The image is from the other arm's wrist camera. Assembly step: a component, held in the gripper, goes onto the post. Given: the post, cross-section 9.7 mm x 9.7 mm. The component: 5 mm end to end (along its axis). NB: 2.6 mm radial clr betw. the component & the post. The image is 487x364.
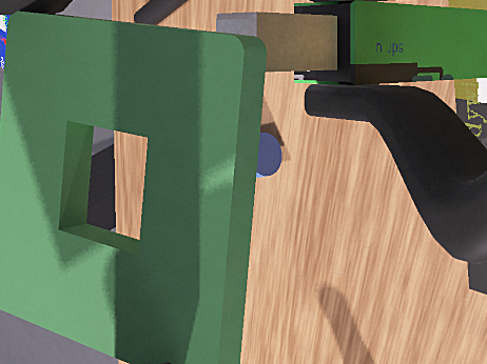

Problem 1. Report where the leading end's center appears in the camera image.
[128, 180]
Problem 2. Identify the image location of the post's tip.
[231, 42]
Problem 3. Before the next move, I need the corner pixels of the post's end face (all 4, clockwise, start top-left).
[216, 19], [246, 18], [246, 65], [216, 64]
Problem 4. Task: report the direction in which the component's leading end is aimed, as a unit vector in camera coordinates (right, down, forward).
[0.50, 0.01, 0.86]
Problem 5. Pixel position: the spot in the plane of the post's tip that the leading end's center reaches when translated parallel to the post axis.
[256, 161]
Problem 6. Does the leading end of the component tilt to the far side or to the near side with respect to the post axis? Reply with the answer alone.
far side
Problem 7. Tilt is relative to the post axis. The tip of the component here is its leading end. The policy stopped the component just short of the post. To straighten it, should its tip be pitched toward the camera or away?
Its tip should be pitched toward the camera.
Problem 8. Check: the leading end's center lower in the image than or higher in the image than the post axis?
lower
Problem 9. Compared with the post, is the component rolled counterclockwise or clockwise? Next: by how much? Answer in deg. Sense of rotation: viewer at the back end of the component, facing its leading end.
clockwise, 5°
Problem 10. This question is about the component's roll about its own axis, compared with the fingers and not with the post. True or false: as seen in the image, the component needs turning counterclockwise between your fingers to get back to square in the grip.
True
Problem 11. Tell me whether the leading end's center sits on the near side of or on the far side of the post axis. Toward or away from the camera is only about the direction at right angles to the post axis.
near side
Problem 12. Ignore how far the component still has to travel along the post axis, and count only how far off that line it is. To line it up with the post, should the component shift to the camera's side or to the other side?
the other side
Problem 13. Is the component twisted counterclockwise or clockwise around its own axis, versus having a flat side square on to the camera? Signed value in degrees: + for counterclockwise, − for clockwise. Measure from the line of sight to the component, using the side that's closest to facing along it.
-18
